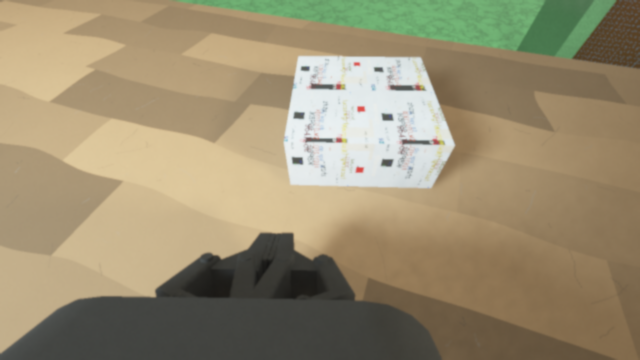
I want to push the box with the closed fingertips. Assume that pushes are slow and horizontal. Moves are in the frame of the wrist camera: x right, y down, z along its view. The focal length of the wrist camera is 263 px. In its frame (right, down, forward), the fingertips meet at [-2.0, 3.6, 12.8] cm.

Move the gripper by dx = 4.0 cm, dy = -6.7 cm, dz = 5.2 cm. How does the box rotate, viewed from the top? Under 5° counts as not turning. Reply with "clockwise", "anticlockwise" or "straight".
straight
